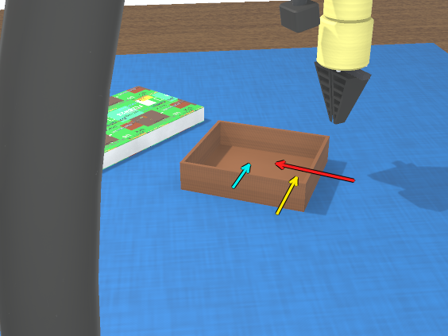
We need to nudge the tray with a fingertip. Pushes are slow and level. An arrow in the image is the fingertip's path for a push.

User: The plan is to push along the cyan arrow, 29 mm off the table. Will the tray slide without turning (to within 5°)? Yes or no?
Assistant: Yes

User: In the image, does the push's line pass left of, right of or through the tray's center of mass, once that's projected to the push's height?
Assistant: Through it

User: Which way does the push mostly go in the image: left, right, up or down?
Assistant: up
